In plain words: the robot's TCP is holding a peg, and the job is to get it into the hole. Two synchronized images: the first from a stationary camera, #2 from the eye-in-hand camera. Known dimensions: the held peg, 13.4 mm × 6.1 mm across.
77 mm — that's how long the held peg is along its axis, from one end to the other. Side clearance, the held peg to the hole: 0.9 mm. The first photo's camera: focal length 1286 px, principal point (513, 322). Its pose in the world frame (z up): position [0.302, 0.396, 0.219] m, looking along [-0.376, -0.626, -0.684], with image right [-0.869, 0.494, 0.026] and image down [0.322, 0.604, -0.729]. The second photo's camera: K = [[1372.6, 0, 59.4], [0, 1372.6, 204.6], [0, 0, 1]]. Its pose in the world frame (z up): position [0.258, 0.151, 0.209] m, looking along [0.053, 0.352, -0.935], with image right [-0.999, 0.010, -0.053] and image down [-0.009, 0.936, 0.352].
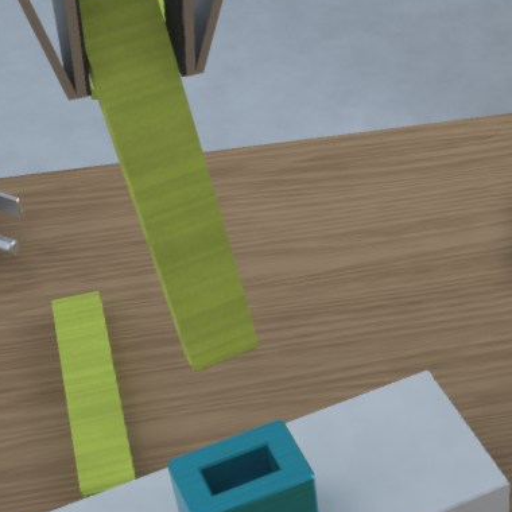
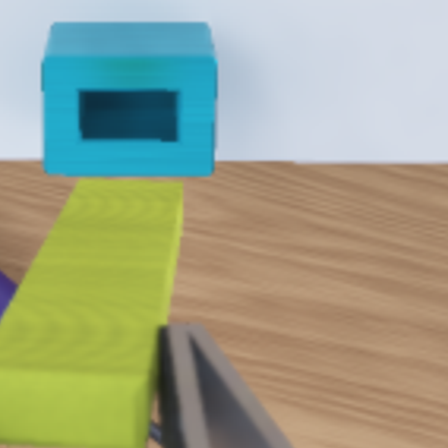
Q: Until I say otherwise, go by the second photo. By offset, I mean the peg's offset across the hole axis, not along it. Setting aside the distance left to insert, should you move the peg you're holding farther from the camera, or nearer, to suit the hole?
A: Nearer
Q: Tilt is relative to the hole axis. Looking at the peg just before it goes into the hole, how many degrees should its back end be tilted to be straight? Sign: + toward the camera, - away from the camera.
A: -8°
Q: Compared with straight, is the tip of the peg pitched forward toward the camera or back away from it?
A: The tip is pitched back away from the camera.
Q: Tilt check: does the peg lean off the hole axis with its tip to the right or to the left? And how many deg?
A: 4° right
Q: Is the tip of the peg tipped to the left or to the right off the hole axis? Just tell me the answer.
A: right
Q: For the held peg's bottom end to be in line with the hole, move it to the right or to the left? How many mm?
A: 0.6 mm left
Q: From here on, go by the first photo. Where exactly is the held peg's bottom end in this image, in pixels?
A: (223, 354)
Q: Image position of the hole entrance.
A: (240, 468)
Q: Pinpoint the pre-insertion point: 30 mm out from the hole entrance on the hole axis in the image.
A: (222, 370)
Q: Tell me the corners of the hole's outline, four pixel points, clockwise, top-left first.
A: (200, 468), (266, 443), (280, 467), (213, 494)
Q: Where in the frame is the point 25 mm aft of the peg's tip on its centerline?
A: (190, 250)
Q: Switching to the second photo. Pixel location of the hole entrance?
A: (128, 117)
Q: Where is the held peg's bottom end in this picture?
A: (131, 201)
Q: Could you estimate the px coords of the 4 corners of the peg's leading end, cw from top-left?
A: (87, 183), (176, 186), (175, 219), (87, 216)
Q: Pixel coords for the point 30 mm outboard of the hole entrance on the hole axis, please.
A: (127, 182)
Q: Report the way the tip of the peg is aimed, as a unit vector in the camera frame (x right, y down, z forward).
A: [0.12, -0.21, 0.97]
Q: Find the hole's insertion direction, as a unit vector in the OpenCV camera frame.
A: [0.05, -0.35, 0.93]
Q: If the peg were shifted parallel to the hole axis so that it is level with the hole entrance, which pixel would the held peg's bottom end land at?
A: (132, 122)
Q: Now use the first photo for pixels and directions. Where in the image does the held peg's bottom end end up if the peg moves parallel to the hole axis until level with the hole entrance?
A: (244, 469)
